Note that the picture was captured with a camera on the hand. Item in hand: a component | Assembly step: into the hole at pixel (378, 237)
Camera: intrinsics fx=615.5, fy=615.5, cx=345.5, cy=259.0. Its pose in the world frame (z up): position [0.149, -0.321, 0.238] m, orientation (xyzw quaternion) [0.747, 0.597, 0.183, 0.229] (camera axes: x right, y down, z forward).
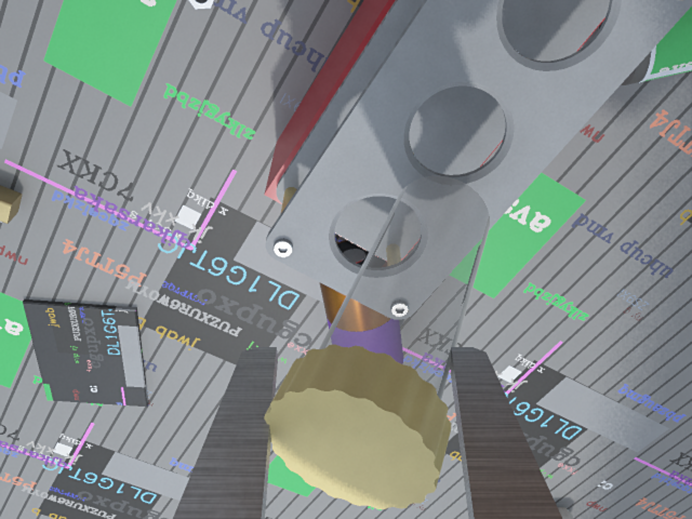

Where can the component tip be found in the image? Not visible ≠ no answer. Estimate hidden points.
(441, 216)

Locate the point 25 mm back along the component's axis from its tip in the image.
(419, 273)

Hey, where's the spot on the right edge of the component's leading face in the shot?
(485, 216)

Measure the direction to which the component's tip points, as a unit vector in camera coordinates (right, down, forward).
[0.33, -0.59, 0.74]

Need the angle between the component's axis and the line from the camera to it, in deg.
35

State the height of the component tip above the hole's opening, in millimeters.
15

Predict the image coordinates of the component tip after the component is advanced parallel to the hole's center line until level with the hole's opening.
(435, 190)

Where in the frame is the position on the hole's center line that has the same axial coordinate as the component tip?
(380, 265)

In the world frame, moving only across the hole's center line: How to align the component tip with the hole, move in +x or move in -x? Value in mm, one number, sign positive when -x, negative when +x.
-12

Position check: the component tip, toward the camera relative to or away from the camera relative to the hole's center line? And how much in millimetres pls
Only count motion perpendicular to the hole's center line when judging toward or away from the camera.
12 mm toward

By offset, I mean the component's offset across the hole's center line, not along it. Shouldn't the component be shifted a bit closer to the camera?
No

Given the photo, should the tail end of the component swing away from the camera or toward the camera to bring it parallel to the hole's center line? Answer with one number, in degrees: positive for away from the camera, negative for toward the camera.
0

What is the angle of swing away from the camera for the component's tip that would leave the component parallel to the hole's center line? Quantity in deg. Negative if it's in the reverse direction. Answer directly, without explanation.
0

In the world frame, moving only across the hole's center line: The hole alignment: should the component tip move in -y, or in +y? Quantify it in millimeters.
19 mm -y

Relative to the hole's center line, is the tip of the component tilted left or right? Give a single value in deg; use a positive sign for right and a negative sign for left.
20

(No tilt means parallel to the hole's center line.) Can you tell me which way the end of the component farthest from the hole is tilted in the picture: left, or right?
Left

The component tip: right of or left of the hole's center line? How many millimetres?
18 mm right

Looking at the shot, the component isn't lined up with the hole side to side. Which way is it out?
Right

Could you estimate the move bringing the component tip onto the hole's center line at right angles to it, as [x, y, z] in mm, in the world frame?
[11.8, -18.7, 0.0]

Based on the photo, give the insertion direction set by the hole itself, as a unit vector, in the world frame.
[0.00, 0.00, -1.00]

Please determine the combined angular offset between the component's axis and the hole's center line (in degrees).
20
